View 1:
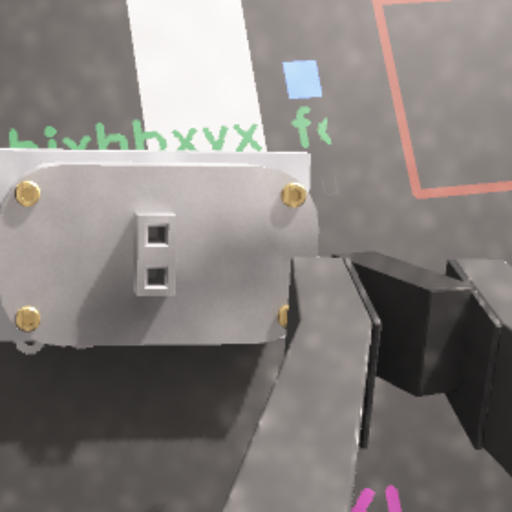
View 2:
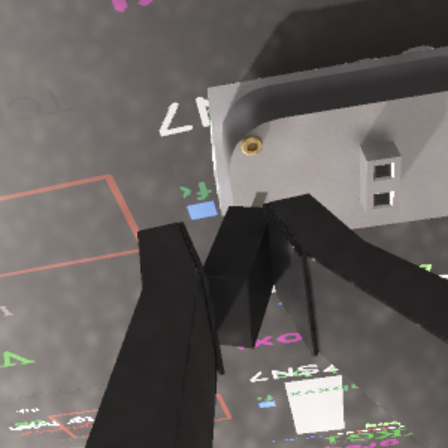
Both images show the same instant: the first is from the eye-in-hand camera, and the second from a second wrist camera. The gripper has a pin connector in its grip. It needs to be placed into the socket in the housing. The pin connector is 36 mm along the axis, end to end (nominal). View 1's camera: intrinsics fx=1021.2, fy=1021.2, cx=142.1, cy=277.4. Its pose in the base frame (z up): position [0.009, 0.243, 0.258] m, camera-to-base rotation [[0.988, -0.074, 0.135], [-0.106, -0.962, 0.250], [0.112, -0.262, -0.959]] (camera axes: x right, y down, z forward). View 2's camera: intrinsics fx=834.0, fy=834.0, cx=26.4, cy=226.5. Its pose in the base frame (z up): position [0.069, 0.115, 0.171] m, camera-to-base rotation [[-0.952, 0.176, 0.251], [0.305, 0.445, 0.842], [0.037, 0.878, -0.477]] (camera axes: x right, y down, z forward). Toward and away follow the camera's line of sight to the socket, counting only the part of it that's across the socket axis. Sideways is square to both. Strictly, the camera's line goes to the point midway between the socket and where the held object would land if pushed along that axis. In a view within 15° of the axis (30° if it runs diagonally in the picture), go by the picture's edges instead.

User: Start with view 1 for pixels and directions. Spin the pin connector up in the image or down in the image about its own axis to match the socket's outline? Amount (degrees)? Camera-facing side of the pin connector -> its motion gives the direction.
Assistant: 0°
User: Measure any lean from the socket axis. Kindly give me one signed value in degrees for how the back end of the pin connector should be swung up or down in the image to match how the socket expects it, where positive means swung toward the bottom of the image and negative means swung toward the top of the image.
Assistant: -6°
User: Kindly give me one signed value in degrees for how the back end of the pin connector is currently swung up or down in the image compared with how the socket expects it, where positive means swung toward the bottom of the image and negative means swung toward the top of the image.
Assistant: +6°
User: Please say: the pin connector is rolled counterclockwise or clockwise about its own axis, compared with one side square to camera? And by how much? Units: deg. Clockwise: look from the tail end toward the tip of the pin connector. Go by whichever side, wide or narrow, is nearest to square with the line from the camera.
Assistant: Counterclockwise, 23°
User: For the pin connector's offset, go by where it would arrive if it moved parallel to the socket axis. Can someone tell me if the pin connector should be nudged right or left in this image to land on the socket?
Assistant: It should be nudged left.
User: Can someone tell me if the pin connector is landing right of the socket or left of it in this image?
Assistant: It's landing right of it.
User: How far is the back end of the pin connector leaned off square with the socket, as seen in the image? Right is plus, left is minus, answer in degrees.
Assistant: 19°
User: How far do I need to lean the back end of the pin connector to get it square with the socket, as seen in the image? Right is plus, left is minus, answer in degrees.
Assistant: -19°
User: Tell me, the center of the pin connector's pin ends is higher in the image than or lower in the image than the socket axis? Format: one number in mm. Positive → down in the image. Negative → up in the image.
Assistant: 5
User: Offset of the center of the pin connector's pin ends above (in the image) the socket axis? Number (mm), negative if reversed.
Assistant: -5
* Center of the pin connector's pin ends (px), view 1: [310, 284]
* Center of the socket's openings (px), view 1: [156, 256]
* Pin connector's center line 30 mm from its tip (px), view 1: [421, 331]
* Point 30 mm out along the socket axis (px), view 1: [181, 280]
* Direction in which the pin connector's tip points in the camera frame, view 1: [-0.44, -0.24, 0.87]
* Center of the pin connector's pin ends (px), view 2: [263, 211]
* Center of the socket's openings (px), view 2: [383, 186]
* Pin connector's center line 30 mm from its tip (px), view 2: [233, 294]
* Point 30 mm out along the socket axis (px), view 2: [424, 274]
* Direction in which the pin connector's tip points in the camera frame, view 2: [0.40, -0.55, 0.73]
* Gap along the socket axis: 8 mm
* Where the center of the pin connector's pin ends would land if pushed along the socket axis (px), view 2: [258, 190]
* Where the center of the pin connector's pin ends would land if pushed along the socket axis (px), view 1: [298, 277]
